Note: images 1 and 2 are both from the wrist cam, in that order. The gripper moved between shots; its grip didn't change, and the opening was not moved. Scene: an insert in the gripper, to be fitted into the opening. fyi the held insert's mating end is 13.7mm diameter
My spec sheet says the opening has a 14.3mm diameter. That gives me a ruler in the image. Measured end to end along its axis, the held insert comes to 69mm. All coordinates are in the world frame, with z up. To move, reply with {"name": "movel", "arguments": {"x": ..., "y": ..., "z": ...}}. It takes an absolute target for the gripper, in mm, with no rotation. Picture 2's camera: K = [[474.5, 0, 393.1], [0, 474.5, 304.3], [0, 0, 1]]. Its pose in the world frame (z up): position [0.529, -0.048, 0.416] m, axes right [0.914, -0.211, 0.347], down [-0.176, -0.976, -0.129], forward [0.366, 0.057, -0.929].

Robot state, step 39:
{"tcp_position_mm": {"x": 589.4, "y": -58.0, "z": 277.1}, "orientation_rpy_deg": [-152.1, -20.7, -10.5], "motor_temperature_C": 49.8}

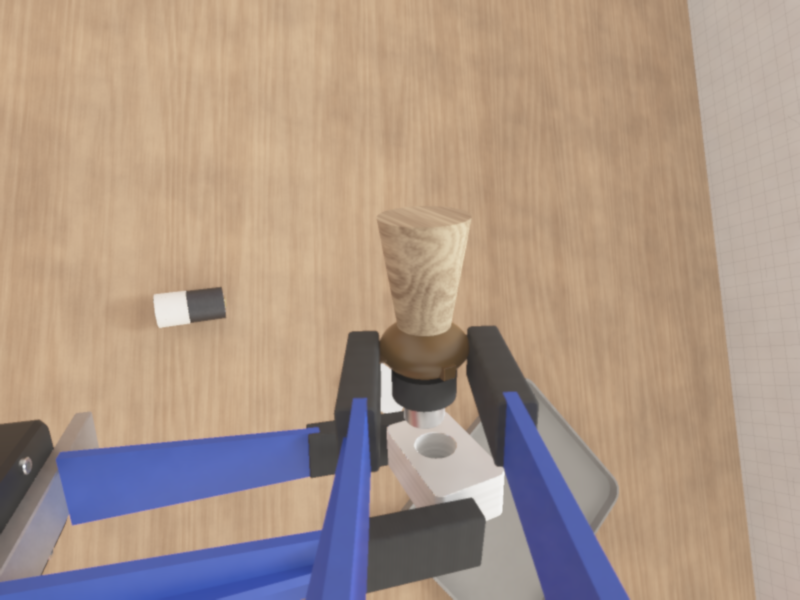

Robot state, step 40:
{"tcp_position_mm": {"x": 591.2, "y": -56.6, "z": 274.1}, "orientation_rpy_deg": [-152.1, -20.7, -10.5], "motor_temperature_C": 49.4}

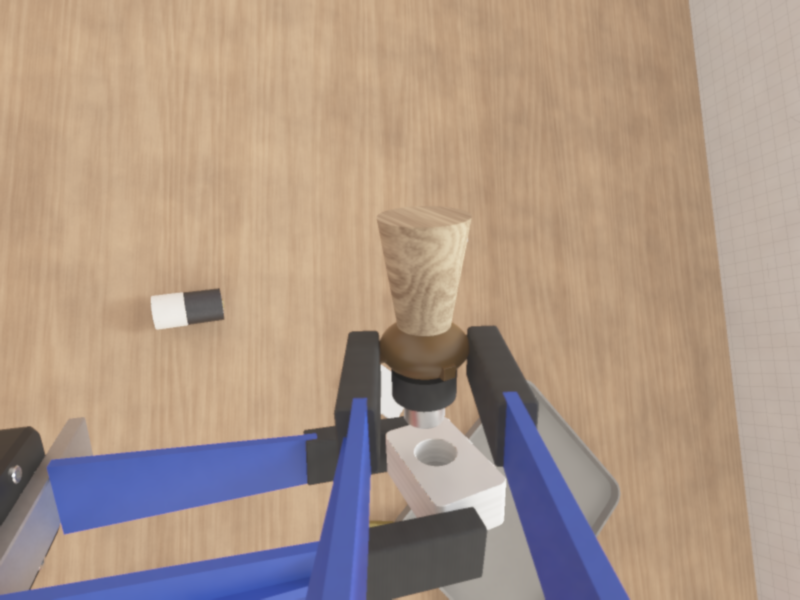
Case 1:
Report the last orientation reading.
[-152.1, -20.7, -10.5]

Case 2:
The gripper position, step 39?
{"x": 589.4, "y": -58.0, "z": 277.1}
